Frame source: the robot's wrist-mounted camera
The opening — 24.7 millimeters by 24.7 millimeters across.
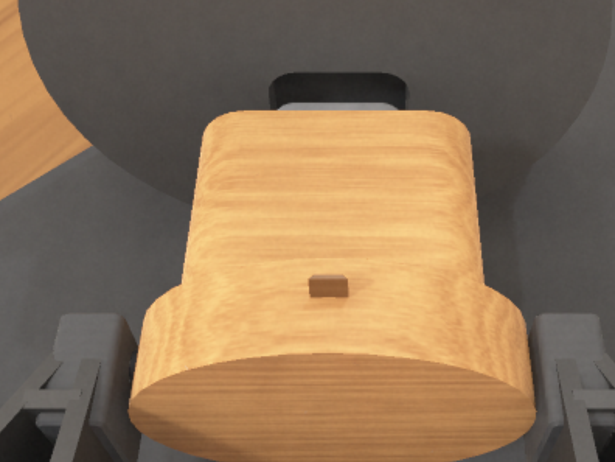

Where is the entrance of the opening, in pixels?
(339, 122)

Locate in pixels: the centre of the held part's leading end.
(339, 145)

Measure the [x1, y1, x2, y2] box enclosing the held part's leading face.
[273, 102, 402, 183]

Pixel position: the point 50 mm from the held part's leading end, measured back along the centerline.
(333, 406)

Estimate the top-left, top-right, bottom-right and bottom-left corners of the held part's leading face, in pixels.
(273, 102), (402, 102), (397, 183), (283, 183)

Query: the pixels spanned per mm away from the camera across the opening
3.8

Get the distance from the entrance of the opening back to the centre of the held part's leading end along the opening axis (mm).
5.6 mm

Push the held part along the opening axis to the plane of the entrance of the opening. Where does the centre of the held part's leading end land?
(339, 122)

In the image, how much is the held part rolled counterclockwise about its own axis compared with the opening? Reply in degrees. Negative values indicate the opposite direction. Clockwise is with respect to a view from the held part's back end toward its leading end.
0

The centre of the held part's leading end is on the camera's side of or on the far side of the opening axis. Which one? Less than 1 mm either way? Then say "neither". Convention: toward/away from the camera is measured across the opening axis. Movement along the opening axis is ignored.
neither
